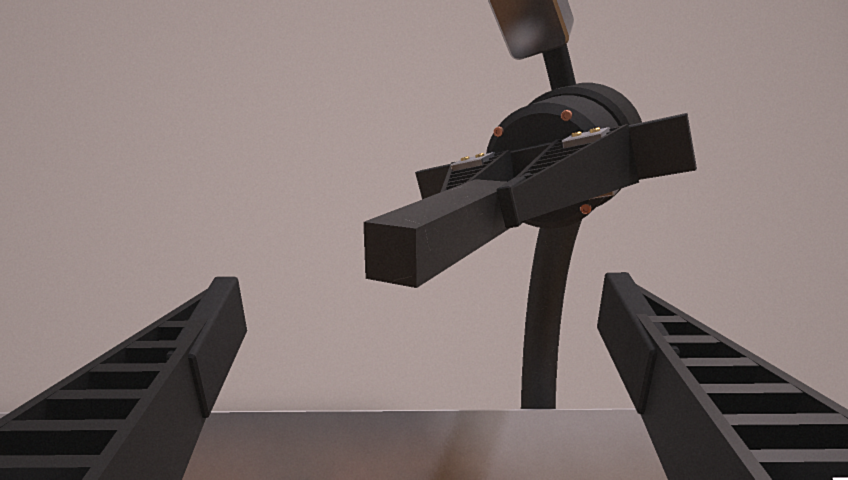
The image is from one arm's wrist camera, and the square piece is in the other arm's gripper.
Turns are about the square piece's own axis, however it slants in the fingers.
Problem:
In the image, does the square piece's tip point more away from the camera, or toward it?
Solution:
toward
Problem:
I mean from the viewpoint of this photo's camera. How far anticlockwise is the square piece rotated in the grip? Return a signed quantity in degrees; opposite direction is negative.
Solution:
-14
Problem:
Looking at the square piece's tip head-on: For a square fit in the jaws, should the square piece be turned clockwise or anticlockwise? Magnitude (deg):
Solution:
anticlockwise, 14°
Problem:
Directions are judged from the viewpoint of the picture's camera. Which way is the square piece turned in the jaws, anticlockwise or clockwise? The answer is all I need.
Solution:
clockwise
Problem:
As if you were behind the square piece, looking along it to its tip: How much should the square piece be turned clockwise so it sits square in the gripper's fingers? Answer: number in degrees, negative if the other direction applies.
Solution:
14
